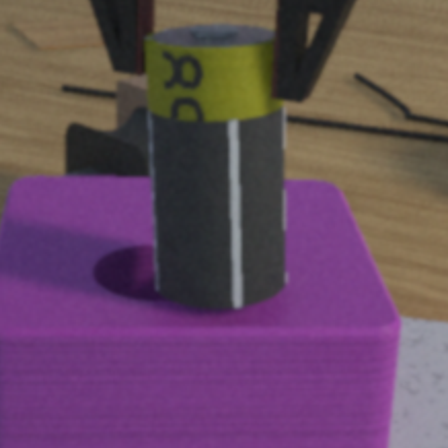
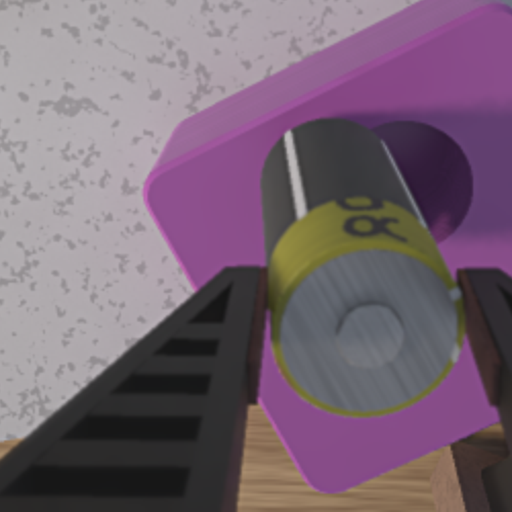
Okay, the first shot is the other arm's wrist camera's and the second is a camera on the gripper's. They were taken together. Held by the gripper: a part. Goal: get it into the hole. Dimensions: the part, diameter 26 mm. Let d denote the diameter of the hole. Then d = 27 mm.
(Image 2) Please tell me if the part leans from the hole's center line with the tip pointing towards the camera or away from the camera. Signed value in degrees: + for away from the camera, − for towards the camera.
-3

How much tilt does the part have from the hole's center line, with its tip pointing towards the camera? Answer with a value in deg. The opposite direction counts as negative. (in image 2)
3

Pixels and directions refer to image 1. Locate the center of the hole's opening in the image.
[158, 271]

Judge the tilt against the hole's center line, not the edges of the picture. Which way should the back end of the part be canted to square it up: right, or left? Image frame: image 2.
It should be canted left.

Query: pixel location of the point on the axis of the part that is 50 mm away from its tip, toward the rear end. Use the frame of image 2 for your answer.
[369, 332]

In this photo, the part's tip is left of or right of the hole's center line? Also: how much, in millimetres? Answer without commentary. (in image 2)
Left, 14.0 mm

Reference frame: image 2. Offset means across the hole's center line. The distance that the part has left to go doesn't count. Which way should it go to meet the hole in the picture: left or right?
Right

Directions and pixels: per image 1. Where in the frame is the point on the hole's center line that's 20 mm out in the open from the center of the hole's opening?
[161, 180]

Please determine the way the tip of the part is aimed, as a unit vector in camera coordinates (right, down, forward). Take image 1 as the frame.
[0.02, 0.96, 0.26]

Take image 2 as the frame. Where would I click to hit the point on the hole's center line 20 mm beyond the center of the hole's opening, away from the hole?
[416, 232]

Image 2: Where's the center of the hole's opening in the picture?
[403, 187]

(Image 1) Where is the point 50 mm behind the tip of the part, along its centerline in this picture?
[214, 34]

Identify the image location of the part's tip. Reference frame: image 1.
[221, 283]

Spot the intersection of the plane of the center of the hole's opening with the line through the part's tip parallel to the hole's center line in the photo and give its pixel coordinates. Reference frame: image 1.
[220, 289]

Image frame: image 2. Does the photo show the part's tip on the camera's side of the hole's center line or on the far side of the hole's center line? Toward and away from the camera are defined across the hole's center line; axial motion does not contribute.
Camera's side

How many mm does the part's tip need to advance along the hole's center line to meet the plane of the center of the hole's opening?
1.3 mm

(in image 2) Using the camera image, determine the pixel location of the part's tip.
[328, 181]

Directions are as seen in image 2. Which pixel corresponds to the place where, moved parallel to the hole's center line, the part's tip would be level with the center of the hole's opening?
[328, 179]
